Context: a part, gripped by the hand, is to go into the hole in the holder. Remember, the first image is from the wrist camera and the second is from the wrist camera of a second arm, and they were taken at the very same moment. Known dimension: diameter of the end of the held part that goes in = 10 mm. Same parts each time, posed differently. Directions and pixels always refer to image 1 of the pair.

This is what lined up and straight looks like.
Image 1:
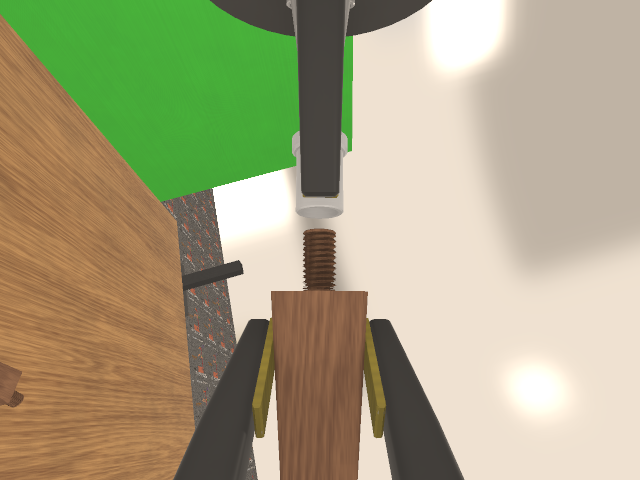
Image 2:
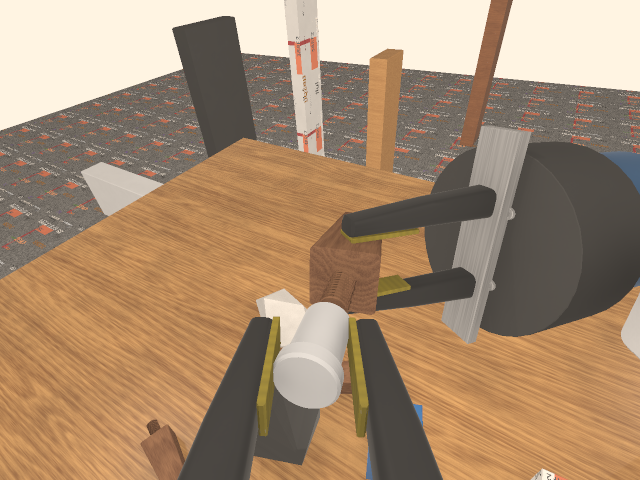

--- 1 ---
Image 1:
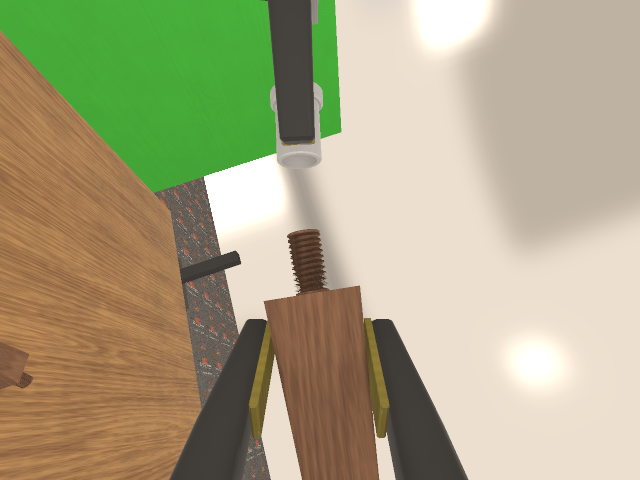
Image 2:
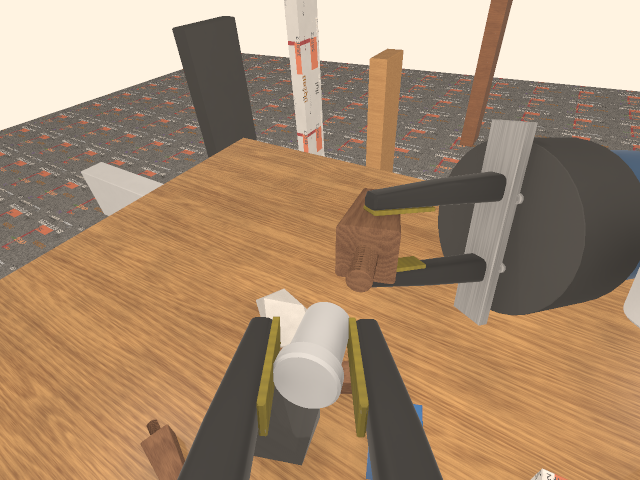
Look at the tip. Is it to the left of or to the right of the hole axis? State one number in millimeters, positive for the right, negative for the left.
0.2

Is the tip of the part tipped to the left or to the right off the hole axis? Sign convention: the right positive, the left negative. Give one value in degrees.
-6

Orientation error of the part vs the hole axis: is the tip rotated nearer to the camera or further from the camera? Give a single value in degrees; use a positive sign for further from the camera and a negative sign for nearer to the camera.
1

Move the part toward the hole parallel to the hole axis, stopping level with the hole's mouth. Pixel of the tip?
(299, 154)

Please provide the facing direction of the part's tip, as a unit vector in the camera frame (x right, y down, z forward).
[-0.16, -0.97, 0.16]

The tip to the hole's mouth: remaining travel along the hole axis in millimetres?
24.1 mm

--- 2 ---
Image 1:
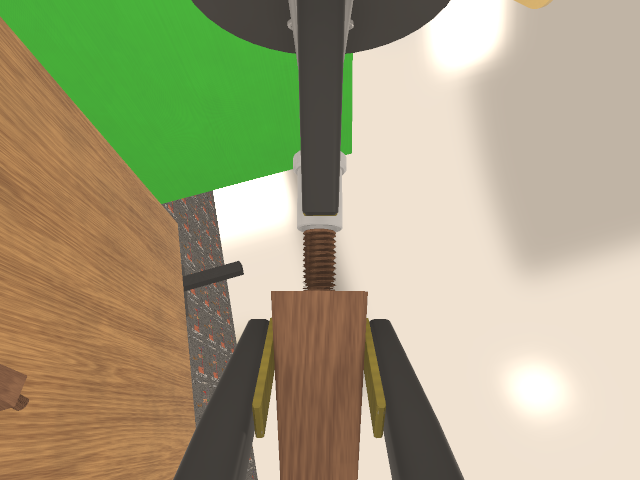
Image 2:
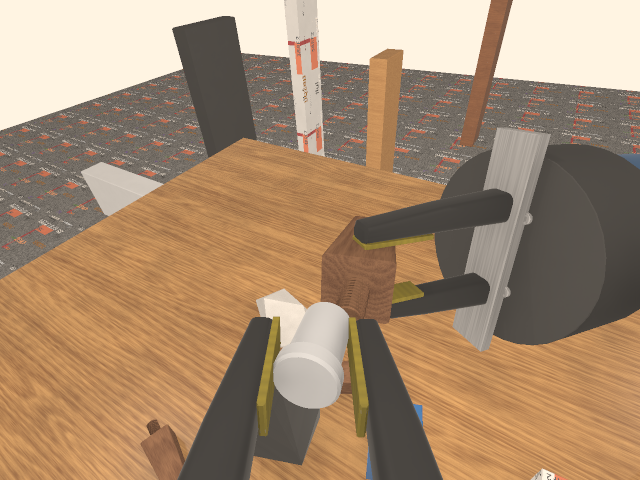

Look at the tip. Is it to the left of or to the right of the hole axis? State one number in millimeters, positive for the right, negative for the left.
0.0

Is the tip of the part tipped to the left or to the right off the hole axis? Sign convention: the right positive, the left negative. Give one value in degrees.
0

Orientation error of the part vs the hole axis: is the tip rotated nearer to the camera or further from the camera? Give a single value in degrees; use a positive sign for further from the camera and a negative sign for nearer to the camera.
0

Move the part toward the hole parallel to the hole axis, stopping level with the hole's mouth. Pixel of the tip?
(319, 225)

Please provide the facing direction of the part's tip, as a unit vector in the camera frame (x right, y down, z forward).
[0.00, -0.98, 0.19]

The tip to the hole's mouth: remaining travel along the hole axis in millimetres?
2.0 mm

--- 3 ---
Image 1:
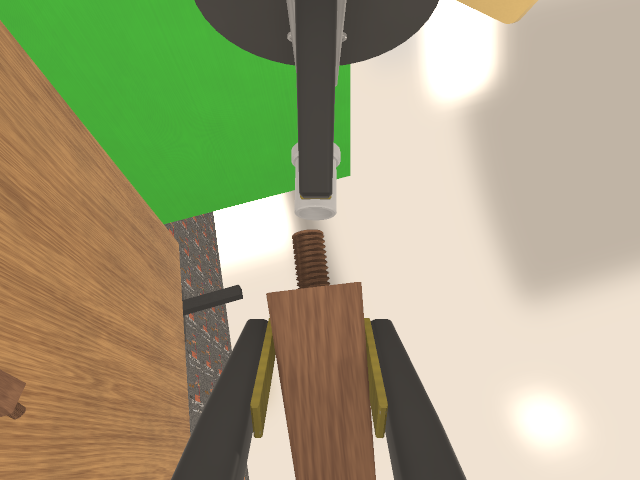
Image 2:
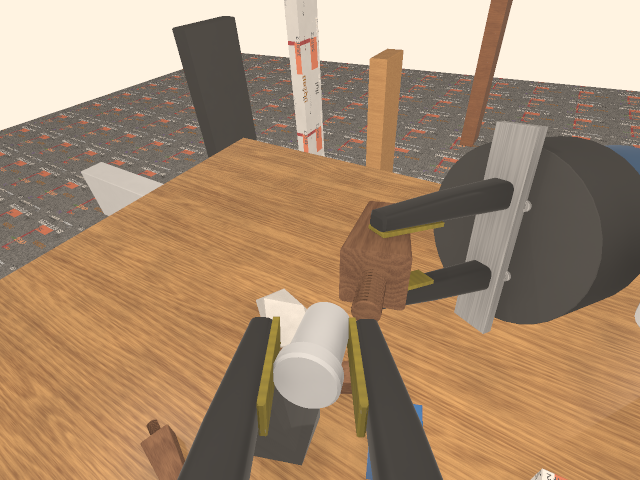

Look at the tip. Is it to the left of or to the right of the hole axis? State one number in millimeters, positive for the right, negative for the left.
-2.5

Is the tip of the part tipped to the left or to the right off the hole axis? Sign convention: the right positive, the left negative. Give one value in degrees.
-7

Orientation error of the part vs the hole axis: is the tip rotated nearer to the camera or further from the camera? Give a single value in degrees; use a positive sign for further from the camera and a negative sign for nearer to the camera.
1

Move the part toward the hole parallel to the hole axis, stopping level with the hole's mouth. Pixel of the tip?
(308, 202)

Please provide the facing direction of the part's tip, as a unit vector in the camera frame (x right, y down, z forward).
[-0.12, -0.96, 0.27]

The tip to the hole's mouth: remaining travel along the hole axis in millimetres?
10.0 mm

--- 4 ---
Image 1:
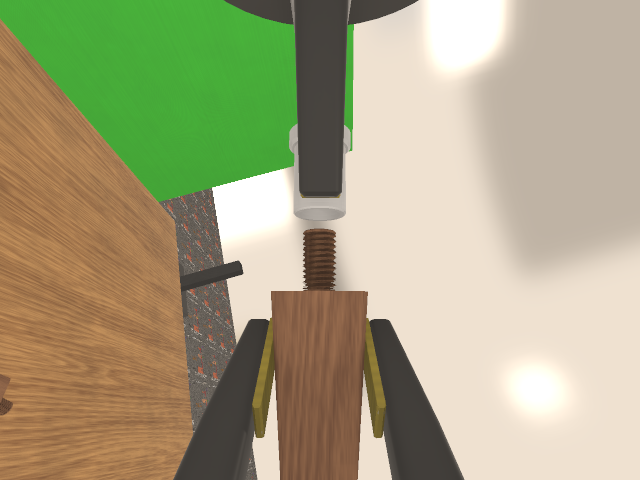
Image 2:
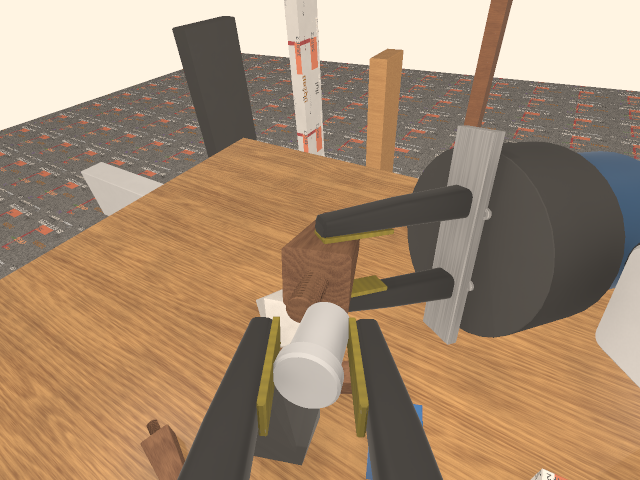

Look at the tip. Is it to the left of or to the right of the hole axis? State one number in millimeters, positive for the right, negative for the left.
-0.1

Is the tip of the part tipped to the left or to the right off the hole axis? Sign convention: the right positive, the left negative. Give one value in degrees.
0

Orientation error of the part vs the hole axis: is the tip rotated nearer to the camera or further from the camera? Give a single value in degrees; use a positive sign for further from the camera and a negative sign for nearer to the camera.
0

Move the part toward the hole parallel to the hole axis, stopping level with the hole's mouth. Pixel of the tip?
(319, 223)

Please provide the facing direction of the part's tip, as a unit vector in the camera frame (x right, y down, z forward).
[0.00, -0.98, 0.19]

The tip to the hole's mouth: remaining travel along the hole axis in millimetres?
2.7 mm
